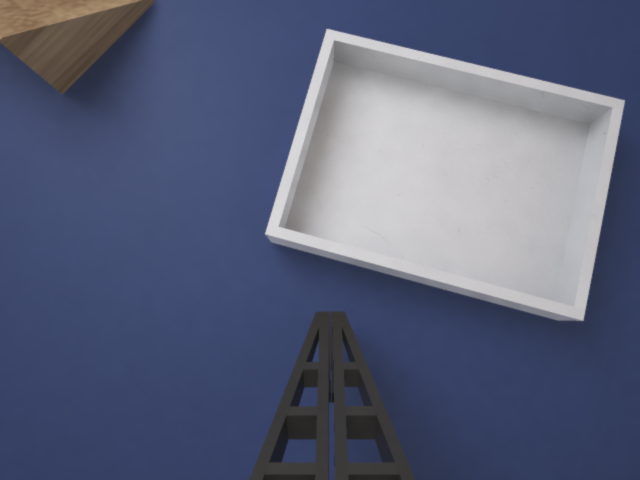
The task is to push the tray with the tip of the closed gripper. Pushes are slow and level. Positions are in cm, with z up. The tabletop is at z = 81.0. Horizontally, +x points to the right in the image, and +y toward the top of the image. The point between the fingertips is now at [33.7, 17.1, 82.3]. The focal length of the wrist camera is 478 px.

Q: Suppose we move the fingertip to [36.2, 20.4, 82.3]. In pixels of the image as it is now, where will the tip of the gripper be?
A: [395, 227]

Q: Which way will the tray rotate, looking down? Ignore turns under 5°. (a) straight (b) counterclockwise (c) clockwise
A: a

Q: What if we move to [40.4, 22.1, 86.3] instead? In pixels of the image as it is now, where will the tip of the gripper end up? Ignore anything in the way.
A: [549, 146]

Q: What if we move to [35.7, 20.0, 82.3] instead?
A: [381, 237]

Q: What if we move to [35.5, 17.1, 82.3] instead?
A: [378, 316]
